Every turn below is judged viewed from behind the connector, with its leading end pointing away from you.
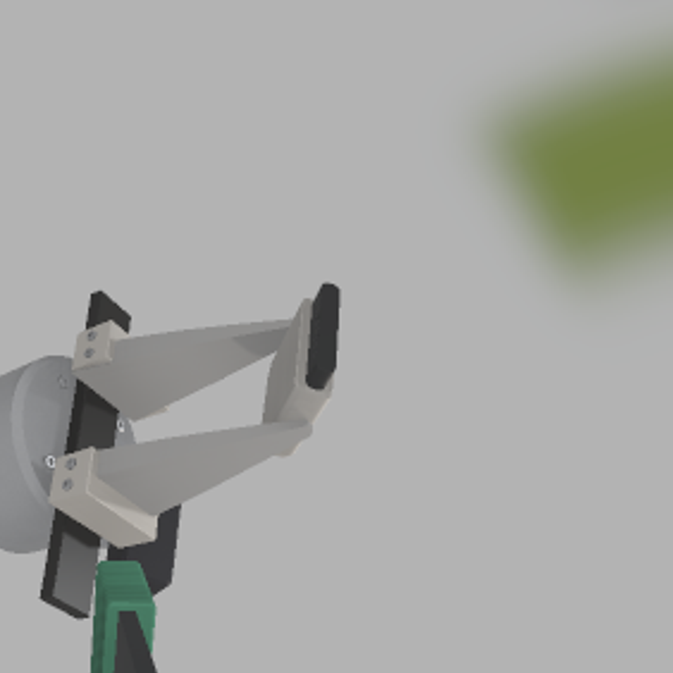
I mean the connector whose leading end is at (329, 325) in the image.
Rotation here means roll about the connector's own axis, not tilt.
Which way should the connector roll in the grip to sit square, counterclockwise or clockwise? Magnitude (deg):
Clockwise, 5°
